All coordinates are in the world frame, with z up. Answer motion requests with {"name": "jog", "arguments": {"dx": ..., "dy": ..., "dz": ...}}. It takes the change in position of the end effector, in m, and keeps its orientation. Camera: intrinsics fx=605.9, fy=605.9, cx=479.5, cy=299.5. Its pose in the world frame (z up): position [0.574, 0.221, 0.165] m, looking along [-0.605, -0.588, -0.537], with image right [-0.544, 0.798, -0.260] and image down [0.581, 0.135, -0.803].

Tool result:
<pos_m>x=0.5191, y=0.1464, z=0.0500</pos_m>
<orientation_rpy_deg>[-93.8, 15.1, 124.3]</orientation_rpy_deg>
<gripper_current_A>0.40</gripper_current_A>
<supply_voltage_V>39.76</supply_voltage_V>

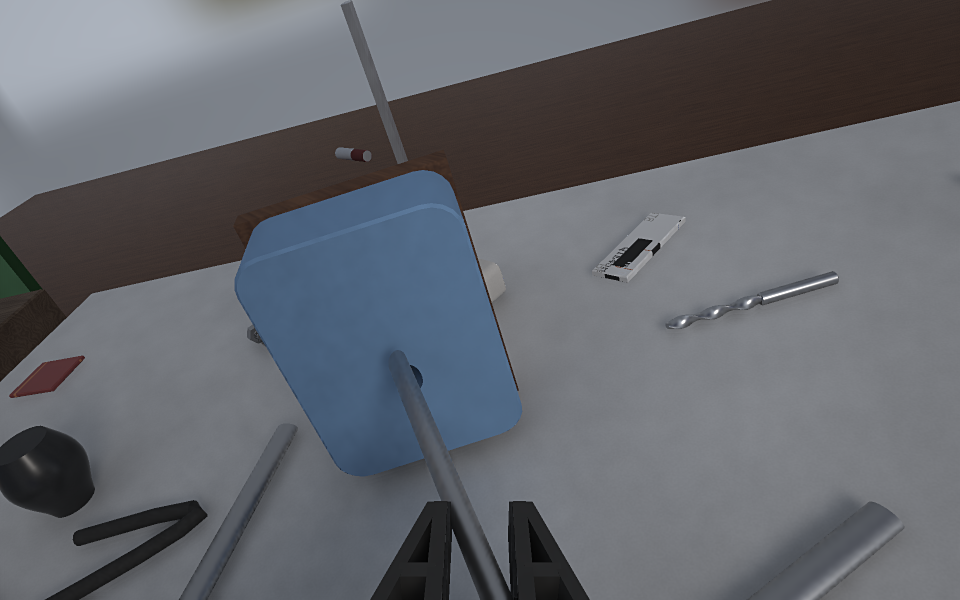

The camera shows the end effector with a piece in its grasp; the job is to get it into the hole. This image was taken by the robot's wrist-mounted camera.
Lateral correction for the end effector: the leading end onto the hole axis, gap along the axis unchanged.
{"name": "jog", "arguments": {"dx": -0.0003, "dy": 0.0003, "dz": -0.0129}}
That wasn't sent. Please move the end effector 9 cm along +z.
{"name": "jog", "arguments": {"dx": 0.0000, "dy": 0.0000, "dz": 0.0900}}
